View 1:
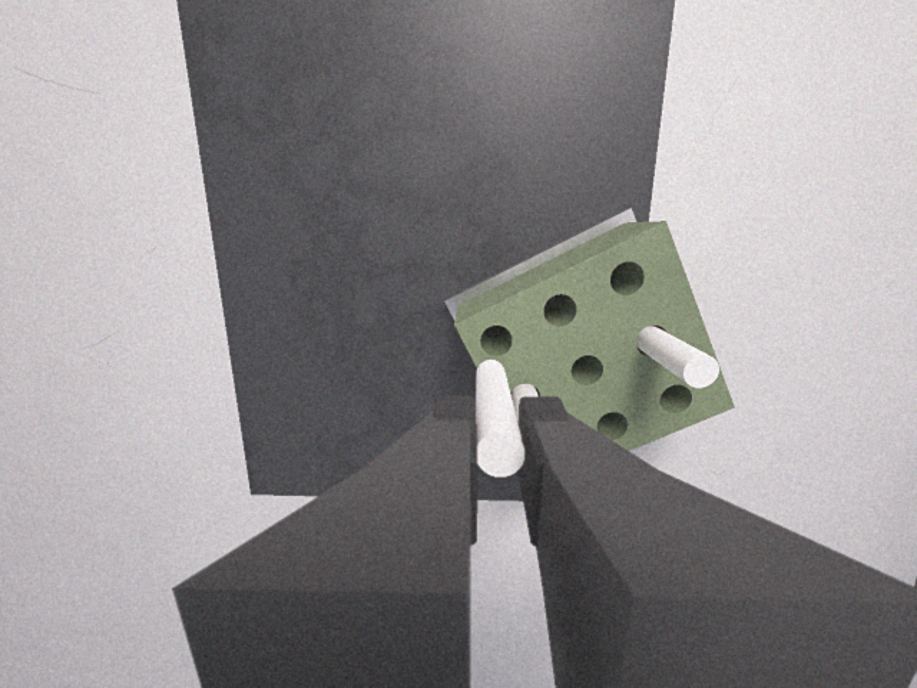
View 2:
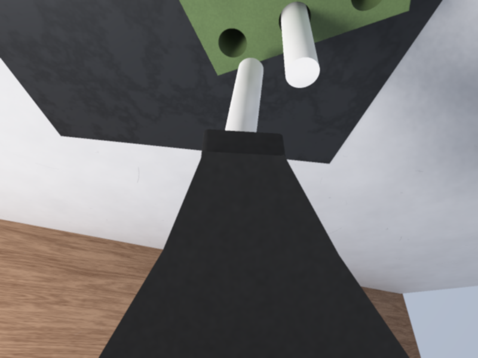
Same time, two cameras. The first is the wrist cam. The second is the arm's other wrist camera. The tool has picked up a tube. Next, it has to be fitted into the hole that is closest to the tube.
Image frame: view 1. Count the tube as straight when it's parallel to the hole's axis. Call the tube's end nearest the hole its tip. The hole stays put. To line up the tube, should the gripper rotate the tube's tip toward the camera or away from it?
Rotate the tip 3.8° toward the camera.
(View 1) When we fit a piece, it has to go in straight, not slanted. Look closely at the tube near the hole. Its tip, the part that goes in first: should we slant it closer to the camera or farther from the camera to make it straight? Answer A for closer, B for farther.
A
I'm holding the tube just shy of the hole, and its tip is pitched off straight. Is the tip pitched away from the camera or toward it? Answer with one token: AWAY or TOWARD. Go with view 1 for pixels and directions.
AWAY
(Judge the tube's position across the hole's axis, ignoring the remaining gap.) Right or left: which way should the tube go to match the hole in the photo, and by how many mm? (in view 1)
Right, 4 mm
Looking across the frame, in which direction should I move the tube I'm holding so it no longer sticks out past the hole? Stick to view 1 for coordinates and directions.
To the right.
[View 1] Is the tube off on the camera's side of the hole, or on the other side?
the other side
